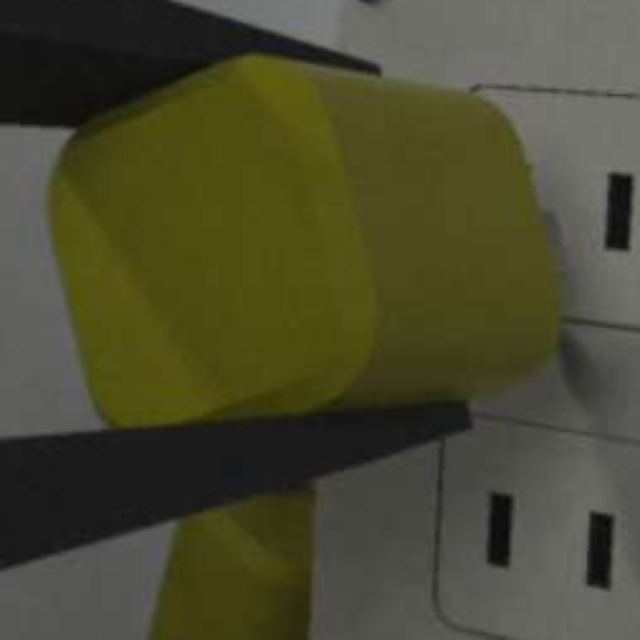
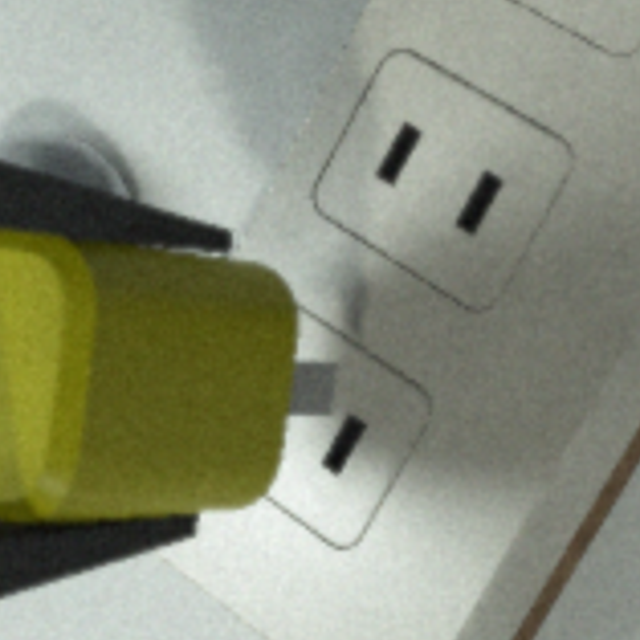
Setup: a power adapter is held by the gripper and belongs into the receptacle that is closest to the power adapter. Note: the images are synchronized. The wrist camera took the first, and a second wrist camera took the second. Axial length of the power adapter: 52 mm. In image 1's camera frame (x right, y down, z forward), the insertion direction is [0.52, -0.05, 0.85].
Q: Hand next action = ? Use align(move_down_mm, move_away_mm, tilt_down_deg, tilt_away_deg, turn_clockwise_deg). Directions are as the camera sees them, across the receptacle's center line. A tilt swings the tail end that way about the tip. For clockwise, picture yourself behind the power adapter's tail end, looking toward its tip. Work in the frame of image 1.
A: align(-5.3, -1.1, 3, 8, 23)
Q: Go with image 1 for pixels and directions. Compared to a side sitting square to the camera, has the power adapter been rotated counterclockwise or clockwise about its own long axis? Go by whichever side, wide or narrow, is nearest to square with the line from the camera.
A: counterclockwise
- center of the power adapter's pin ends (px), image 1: [503, 263]
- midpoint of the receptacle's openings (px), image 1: [567, 206]
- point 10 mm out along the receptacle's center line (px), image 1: [511, 209]
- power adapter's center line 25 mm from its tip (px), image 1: [371, 260]
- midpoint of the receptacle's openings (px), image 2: [305, 418]
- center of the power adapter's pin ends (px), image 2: [289, 381]
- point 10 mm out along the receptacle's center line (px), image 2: [267, 418]
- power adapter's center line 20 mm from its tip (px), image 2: [181, 377]
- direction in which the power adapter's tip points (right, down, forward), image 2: [0.55, 0.03, 0.84]
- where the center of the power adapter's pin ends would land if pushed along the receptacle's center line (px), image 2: [327, 383]
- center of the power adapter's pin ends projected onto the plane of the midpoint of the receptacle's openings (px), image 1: [561, 258]
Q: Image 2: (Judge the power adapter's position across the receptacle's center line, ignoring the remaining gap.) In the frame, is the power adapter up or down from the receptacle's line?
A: It's up from the line in the frame.
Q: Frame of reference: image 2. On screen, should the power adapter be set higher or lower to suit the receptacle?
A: lower
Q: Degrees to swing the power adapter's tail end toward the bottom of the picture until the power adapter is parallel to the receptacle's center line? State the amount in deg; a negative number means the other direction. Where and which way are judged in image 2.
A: 0.2
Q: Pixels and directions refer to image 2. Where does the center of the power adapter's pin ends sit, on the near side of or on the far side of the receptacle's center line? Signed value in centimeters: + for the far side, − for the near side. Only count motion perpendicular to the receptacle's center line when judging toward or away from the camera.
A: -0.30
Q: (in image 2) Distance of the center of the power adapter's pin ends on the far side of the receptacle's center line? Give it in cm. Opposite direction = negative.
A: -0.30
